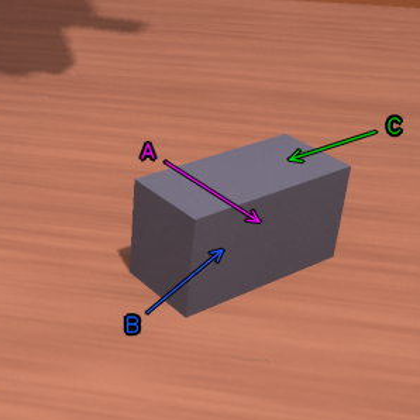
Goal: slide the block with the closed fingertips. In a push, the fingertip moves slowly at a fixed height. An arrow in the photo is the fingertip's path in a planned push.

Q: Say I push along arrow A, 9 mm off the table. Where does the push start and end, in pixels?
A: From (165, 161) to (259, 221)

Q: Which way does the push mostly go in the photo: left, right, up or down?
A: right

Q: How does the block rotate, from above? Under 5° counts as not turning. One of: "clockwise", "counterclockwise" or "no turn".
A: clockwise
